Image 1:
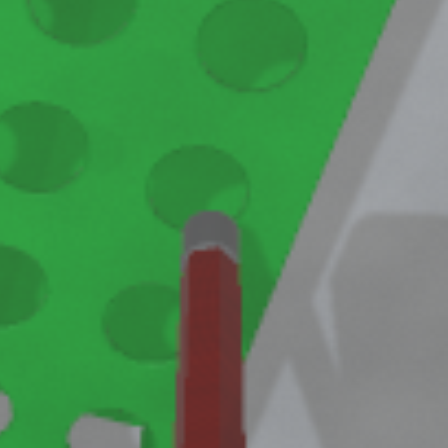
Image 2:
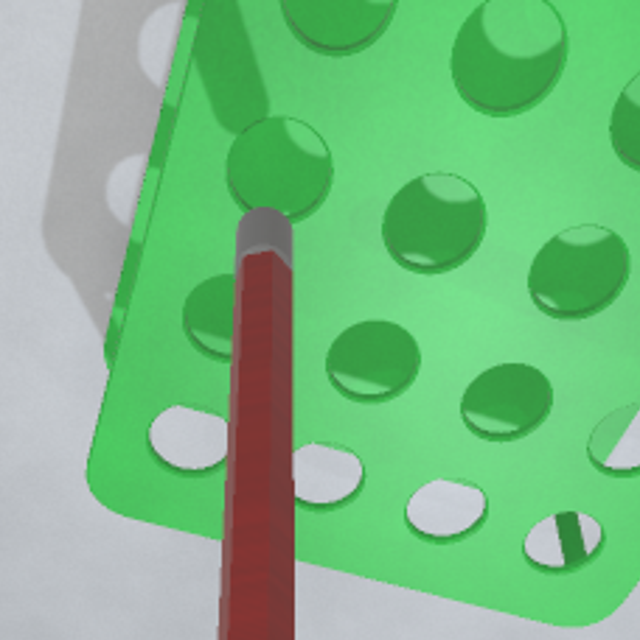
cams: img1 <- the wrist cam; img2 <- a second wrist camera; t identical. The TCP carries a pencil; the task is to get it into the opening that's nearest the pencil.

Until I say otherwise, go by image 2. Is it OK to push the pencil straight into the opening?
Yes. It's lined up and straight, so slide it straight in.
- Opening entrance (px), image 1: (197, 193)
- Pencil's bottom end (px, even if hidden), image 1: (210, 232)
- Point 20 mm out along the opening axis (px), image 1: (195, 251)
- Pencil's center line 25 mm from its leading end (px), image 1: (209, 318)
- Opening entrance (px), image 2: (279, 172)
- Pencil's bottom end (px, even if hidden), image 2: (264, 231)
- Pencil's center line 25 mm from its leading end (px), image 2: (262, 329)
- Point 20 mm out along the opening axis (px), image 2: (279, 242)
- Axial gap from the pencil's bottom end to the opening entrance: 15.5 mm
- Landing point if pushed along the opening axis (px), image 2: (265, 178)
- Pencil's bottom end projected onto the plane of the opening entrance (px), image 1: (211, 188)
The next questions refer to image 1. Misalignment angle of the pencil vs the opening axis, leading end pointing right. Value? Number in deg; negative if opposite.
-0.4
